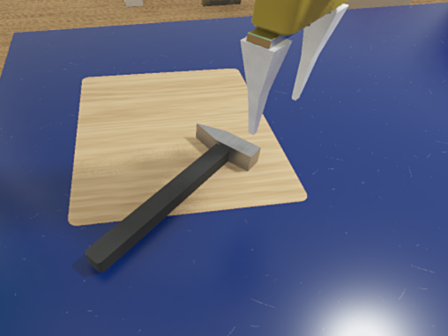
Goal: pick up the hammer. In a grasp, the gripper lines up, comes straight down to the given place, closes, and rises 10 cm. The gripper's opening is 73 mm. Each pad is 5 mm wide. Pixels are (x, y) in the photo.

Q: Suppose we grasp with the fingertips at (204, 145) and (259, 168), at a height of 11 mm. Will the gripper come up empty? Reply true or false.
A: false
